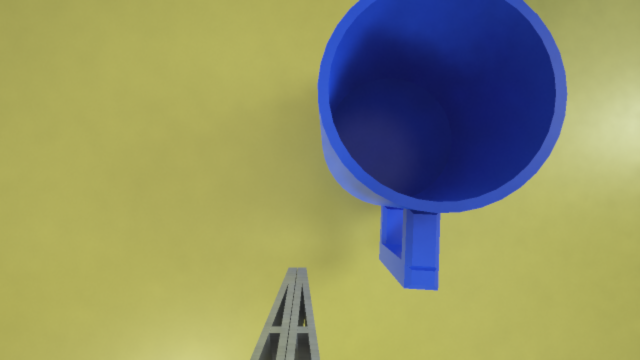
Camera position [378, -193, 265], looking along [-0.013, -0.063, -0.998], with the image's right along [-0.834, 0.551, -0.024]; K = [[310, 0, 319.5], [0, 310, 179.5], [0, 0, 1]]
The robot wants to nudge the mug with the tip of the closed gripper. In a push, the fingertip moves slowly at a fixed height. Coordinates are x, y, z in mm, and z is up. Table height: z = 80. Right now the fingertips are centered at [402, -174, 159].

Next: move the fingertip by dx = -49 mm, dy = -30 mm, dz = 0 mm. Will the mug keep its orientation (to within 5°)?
No
